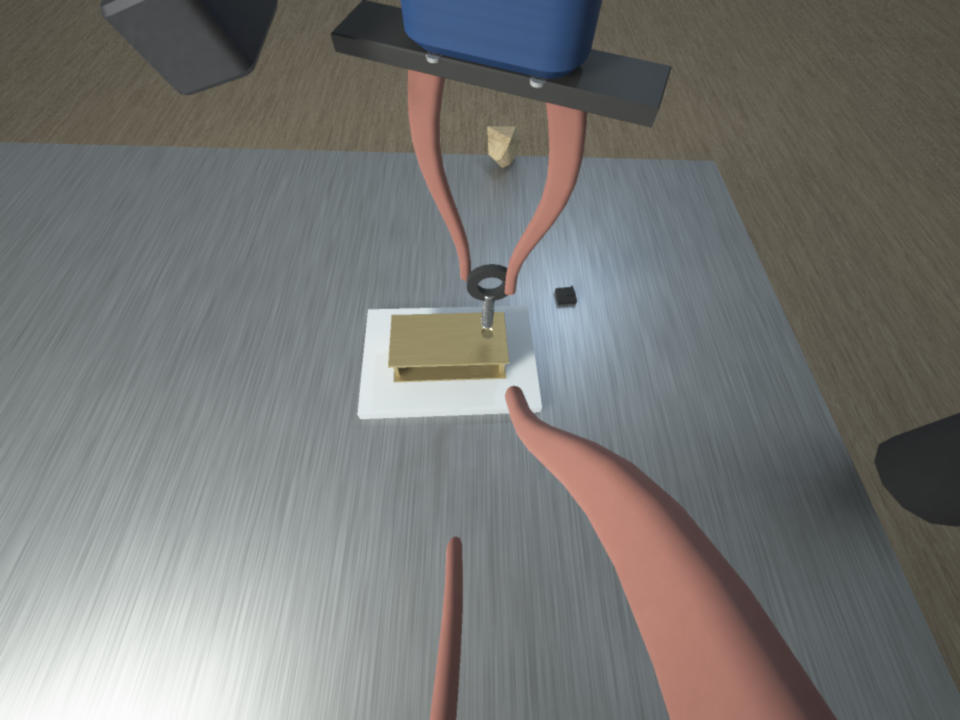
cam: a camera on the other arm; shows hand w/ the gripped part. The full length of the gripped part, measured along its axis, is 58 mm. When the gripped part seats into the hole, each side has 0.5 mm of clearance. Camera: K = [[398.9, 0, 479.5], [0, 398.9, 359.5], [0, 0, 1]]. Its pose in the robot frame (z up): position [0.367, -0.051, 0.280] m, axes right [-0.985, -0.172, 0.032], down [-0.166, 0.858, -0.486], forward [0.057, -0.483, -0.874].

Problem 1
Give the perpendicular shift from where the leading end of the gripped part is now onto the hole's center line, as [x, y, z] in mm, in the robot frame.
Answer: [-0.7, -3.1, 0.0]
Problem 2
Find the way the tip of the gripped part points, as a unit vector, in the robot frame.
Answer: [0.00, 0.00, -1.00]
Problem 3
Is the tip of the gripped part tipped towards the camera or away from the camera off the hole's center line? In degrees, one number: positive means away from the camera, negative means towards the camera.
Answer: 0
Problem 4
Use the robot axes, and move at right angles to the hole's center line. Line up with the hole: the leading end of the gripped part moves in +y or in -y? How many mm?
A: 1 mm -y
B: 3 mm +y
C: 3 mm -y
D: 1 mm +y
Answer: C
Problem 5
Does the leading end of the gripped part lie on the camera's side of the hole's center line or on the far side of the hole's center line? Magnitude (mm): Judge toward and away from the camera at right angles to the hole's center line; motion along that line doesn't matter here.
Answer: camera's side, 3 mm
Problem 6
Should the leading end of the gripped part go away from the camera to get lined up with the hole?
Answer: yes
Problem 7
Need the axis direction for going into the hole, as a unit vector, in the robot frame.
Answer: [0.00, 0.00, -1.00]
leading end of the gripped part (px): (487, 324)
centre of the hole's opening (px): (487, 333)
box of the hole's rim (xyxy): [481, 328, 493, 338]
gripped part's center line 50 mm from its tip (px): (491, 276)
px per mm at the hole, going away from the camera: 1.1
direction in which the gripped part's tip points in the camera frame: [-0.03, 0.49, 0.87]
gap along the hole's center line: 16 mm
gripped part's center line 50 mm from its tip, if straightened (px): (491, 276)
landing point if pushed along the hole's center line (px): (485, 336)
